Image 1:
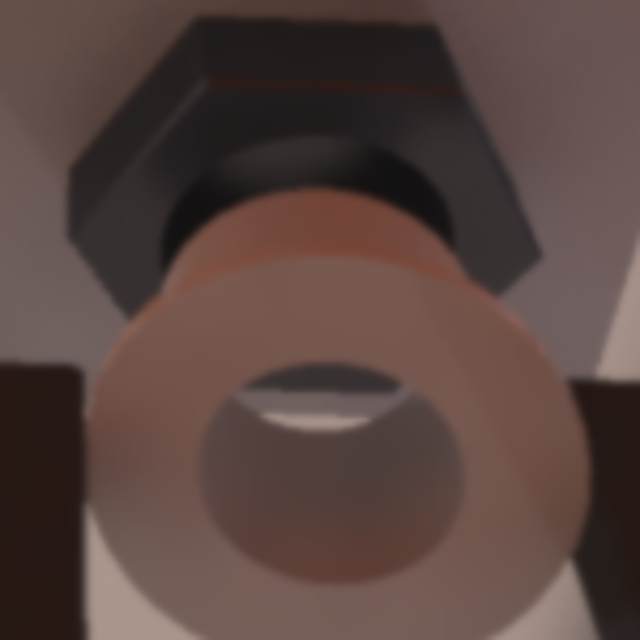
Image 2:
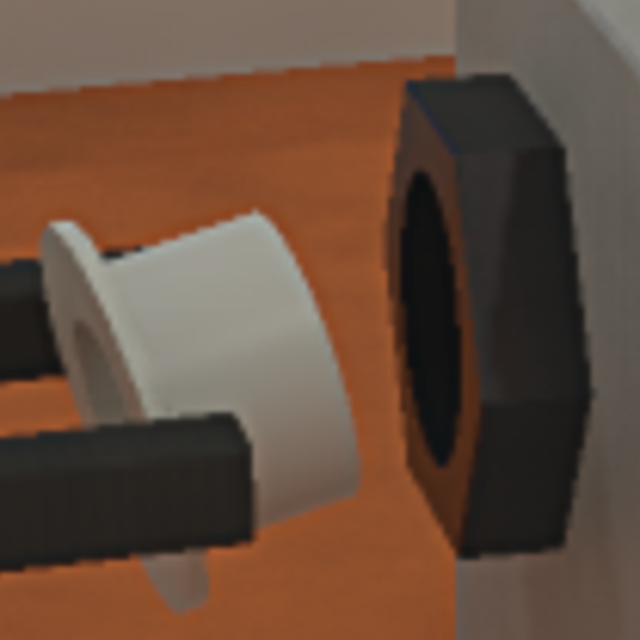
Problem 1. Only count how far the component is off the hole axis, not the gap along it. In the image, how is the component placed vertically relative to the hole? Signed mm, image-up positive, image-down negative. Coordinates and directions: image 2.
-2.6 mm

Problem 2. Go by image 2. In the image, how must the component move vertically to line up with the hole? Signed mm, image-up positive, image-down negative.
+2.6 mm

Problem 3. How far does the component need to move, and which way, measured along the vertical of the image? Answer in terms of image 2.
2.6 mm toward the top

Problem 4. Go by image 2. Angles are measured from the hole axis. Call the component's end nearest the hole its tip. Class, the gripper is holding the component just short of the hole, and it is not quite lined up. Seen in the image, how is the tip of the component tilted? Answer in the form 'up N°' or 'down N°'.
up 14°

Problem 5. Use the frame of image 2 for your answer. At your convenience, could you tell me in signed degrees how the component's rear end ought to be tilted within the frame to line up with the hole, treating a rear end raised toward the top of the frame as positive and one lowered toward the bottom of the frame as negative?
+14°

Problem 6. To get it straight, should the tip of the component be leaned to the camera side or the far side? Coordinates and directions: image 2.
Lean it 2° to the camera side.

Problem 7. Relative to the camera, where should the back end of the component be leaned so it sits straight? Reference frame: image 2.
Away from the camera
